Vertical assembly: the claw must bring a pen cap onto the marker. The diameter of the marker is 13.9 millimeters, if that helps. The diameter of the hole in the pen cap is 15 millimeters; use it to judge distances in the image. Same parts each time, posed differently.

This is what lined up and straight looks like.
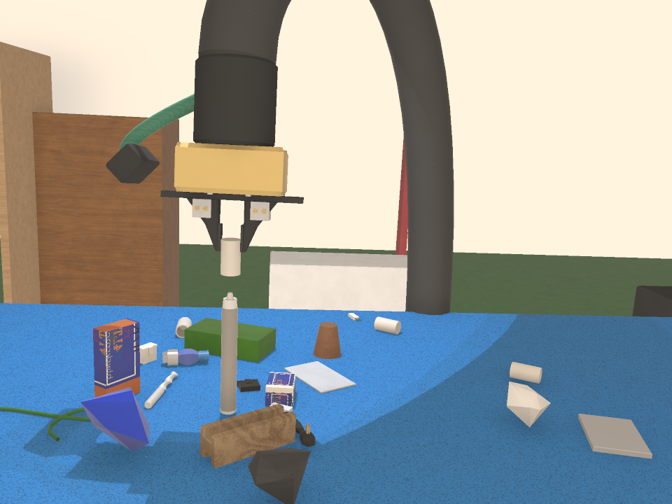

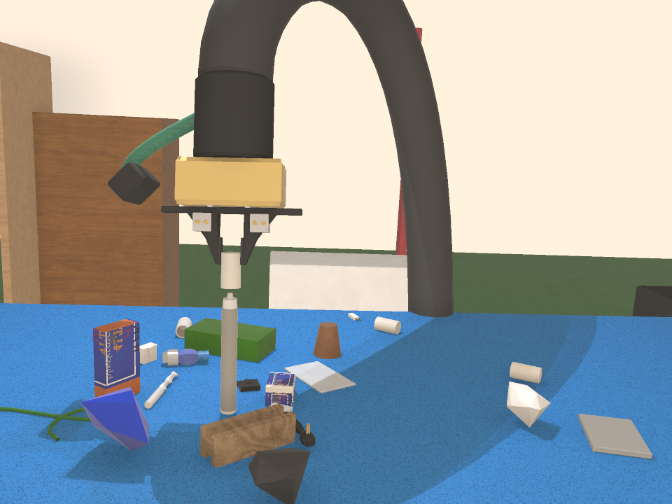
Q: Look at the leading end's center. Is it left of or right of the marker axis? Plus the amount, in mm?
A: Right, 0.6 mm
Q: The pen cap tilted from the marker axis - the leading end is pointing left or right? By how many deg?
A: Right, 1°
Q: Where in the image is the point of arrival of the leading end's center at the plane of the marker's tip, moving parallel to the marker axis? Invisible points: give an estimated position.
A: (230, 293)
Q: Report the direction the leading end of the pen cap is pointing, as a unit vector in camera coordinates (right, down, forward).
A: [-0.02, 1.00, 0.09]

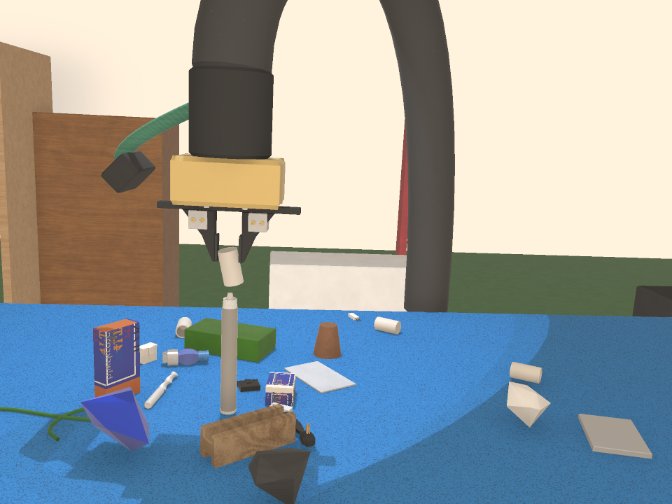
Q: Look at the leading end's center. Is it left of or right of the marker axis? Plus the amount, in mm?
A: Right, 3.4 mm
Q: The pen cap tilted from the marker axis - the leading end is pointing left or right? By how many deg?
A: Right, 12°
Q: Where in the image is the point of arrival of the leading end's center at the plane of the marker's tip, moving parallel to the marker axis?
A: (233, 292)
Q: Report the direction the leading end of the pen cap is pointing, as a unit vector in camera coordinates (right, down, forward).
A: [0.15, 0.95, 0.27]

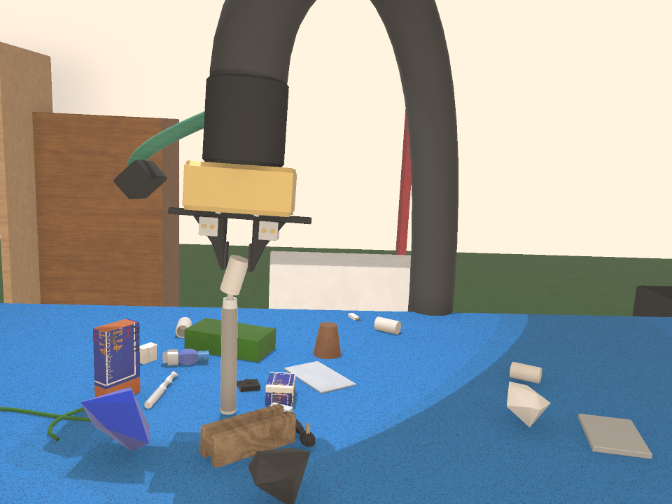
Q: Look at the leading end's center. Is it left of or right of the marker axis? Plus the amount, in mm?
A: Left, 0.7 mm
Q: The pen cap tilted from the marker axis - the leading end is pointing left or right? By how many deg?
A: Left, 16°
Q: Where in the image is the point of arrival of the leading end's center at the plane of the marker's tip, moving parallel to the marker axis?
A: (229, 294)
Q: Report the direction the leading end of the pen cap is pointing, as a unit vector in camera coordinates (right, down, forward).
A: [-0.32, 0.92, 0.20]

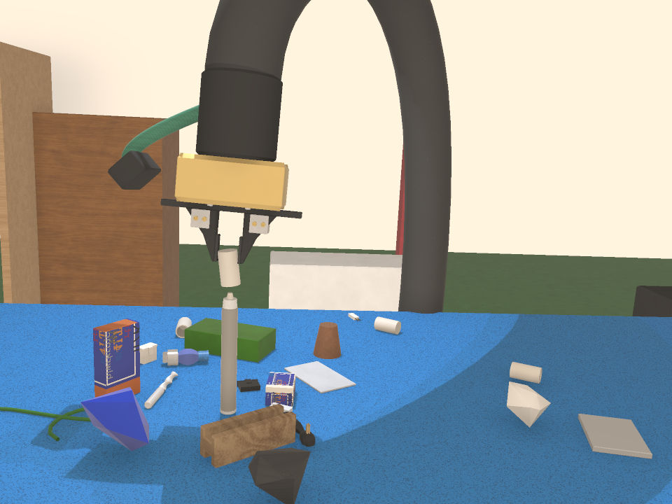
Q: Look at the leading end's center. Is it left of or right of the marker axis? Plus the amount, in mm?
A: Right, 0.6 mm
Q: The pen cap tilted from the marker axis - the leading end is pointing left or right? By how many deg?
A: Right, 7°
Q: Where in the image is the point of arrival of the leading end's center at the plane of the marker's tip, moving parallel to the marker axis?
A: (230, 291)
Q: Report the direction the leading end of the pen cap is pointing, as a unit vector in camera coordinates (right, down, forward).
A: [0.07, 0.98, 0.19]

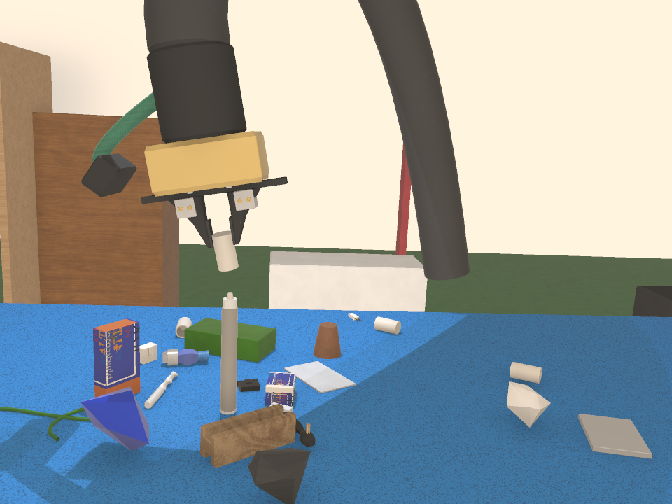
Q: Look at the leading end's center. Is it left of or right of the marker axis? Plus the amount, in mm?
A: Left, 1.7 mm
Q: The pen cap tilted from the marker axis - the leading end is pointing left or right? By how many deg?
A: Right, 11°
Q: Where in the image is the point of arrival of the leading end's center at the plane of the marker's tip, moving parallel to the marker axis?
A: (228, 296)
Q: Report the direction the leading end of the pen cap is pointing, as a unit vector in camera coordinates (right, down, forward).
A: [0.14, 0.95, 0.28]

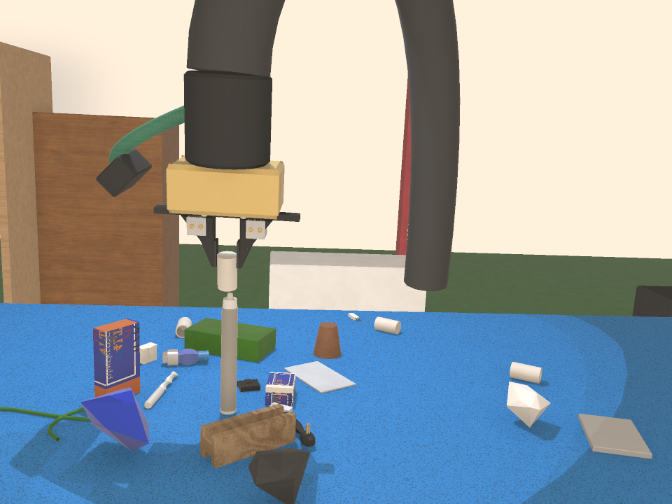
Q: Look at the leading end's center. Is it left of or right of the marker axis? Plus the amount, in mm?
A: Left, 2.6 mm
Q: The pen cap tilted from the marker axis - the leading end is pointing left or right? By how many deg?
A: Right, 1°
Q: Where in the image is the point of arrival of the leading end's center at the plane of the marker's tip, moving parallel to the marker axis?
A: (227, 292)
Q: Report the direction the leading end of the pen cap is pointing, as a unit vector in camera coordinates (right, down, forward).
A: [-0.06, 0.92, 0.39]

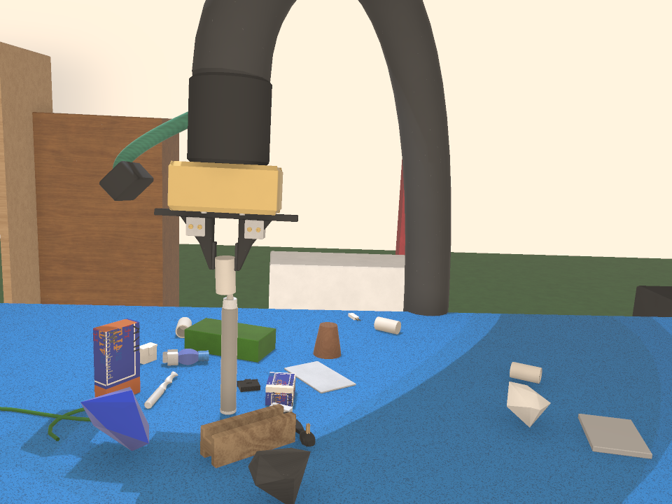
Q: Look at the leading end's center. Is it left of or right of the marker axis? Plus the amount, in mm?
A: Left, 4.0 mm
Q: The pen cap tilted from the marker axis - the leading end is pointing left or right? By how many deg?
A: Right, 2°
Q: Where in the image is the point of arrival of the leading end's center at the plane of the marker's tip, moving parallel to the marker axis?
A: (225, 294)
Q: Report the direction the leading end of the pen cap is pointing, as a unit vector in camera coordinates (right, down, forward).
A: [-0.01, 0.97, 0.23]
